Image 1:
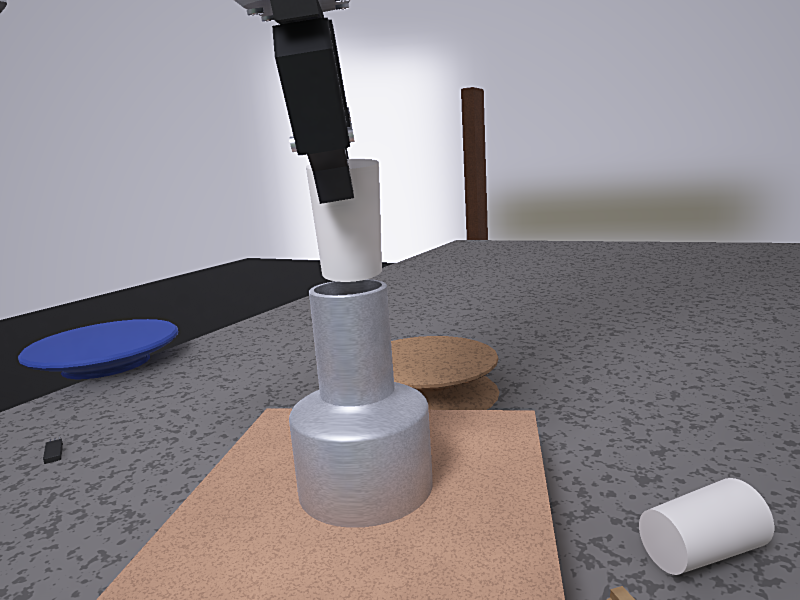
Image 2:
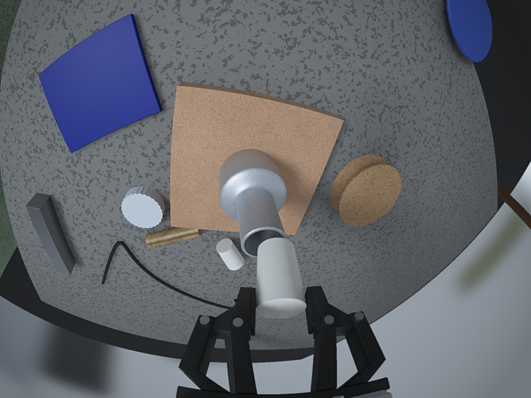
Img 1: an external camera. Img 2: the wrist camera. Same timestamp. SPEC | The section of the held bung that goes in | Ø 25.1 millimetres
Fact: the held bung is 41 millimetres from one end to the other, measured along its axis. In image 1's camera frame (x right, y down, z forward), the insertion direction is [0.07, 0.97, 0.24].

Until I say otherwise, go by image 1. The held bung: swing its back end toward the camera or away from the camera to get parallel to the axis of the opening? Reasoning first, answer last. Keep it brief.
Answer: If it were straight, the held bung would be seen about 79° from end-on
It's seen about 71° from end-on
Its back end leans 79 - 71 = 8° toward the camera, so its tip points away from the camera
Answer: Away
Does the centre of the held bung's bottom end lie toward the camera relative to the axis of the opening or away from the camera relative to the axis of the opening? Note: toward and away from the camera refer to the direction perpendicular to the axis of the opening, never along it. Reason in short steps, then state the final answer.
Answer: Image 1: tip at (352, 271), opening at (348, 287)
Image 2: tip at (276, 250), opening at (264, 244)
Let g be the gap along the axis, d the offset away from image 1's camera, and s the offset to the right in image 1
s ≈ 2.2 mm
In image 1 it looks 5.9 mm out along the axis: 0.98 g + 0.21 d = 5.9
In image 2 it looks 6.4 mm across the axis (right is positive): 0.99 d - 0.14 s = 6.4
Solving: g = 4.6 mm, d = 6.8 mm
Answer: Away
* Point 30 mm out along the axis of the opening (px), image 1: (340, 207)
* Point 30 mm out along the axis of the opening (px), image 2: (273, 283)
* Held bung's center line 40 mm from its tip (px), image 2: (281, 307)
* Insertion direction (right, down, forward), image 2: [-0.17, -0.61, 0.77]
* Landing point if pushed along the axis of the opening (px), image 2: (274, 244)
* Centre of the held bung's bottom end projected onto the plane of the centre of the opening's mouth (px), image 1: (353, 283)
